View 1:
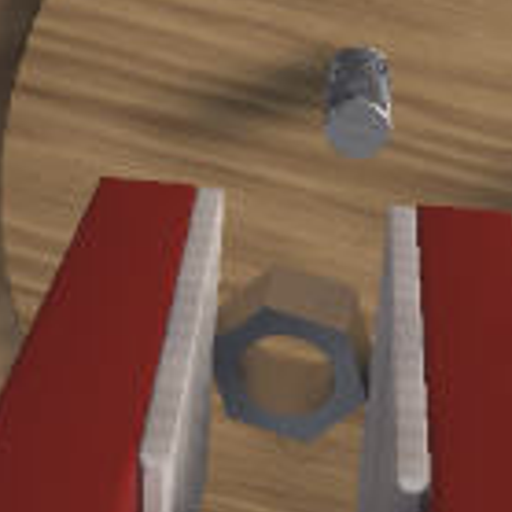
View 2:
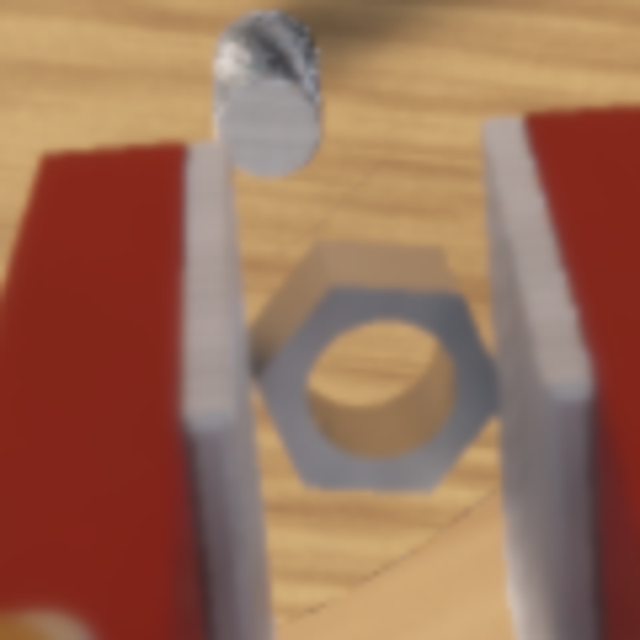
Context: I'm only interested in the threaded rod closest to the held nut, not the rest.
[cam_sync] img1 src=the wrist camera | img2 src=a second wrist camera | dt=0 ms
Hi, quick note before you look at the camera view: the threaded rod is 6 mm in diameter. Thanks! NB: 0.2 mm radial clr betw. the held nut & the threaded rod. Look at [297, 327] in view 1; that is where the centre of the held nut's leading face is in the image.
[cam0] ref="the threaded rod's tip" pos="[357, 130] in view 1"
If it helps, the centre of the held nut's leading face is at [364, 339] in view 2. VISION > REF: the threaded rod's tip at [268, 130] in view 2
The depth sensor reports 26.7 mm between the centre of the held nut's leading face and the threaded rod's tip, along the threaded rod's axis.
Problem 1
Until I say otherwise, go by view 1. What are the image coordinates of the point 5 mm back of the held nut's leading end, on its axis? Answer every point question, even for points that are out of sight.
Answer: [286, 375]
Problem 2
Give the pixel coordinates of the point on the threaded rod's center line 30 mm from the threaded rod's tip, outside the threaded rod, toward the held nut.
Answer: [353, 355]
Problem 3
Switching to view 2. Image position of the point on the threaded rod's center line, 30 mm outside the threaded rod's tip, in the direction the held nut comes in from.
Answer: [281, 395]
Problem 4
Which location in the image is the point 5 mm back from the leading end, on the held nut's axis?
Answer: [381, 390]
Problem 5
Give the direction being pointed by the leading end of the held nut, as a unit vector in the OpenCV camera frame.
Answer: [-0.12, -0.34, 0.93]
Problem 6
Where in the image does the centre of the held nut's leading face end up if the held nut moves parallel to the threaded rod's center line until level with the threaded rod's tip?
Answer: [339, 112]
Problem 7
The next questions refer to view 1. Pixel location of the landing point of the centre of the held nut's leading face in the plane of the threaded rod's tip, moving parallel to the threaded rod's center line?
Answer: [313, 133]
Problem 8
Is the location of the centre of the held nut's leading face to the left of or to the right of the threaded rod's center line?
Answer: left
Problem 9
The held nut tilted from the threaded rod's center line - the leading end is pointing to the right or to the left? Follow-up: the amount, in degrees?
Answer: 6° right
